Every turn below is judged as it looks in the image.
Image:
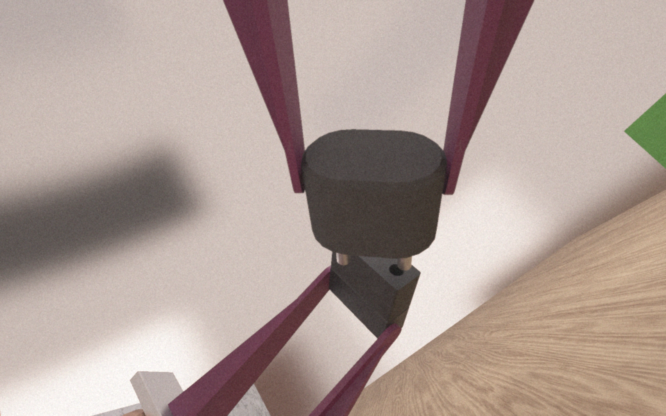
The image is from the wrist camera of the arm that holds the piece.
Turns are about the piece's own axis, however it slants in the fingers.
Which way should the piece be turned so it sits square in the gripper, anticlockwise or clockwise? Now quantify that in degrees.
anticlockwise, 5°
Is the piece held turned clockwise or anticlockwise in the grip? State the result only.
clockwise
